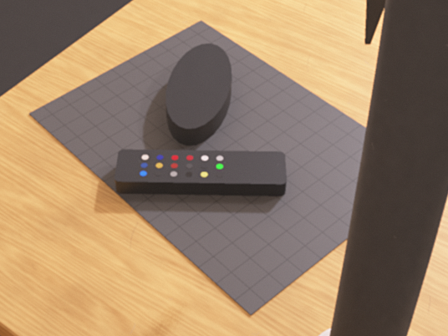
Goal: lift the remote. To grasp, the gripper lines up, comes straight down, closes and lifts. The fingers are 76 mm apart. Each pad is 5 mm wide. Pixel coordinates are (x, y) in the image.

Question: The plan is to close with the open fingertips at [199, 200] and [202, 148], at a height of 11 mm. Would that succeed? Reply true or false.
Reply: true
